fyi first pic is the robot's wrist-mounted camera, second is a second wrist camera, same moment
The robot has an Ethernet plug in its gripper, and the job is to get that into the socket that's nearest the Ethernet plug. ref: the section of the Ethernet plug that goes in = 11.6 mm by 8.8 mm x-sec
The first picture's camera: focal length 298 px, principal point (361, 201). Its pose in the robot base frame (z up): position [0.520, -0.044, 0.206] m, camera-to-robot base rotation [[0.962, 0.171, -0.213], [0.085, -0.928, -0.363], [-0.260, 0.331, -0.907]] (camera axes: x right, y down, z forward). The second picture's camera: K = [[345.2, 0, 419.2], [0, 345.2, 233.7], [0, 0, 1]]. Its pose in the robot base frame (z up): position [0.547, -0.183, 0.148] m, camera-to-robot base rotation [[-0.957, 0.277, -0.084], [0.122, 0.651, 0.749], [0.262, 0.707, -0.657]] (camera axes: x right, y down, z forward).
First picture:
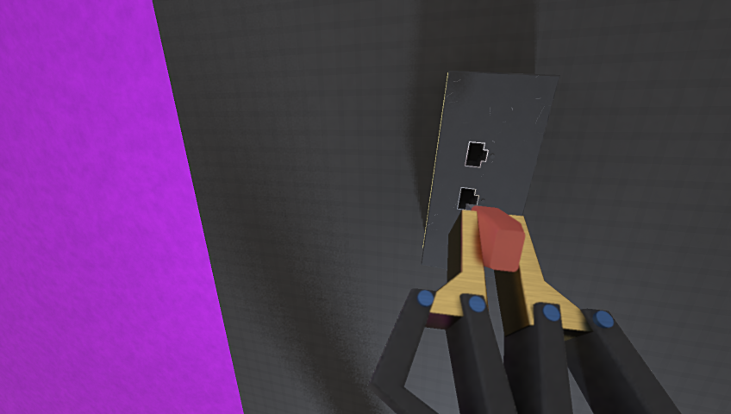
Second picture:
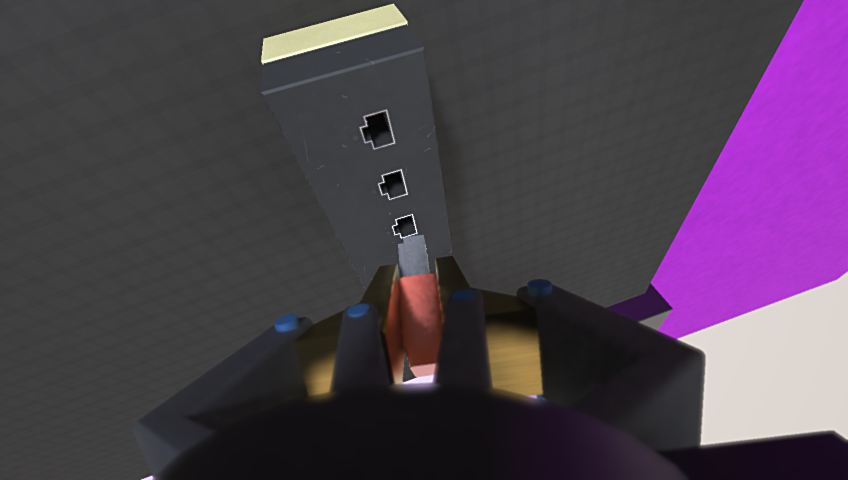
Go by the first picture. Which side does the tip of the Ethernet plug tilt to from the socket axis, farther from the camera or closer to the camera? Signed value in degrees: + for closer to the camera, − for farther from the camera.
-4
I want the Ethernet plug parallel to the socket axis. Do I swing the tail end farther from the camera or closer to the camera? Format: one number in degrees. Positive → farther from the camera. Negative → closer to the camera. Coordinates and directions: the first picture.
4
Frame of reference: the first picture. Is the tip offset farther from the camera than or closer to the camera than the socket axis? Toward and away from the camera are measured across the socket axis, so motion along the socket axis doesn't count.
Closer
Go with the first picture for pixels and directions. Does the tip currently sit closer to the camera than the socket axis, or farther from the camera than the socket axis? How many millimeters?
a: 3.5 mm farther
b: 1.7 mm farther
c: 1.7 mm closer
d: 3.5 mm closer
c
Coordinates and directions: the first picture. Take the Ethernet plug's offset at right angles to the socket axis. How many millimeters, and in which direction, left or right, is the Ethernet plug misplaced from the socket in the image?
0.7 mm, right
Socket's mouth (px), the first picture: (466, 199)
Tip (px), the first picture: (471, 217)
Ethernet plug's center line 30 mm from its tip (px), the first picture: (496, 240)
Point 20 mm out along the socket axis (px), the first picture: (468, 212)
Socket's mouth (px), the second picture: (395, 185)
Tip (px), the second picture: (415, 245)
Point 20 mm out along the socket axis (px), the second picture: (407, 220)
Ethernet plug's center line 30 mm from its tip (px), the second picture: (425, 334)
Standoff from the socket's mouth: 30.2 mm
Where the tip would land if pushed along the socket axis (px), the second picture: (395, 188)
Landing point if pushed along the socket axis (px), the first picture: (467, 196)
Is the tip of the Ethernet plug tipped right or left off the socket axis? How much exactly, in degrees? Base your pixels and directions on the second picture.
Right, 11 deg
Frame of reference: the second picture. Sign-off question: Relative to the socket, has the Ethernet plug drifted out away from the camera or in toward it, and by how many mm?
Out away from the camera, 1.8 mm
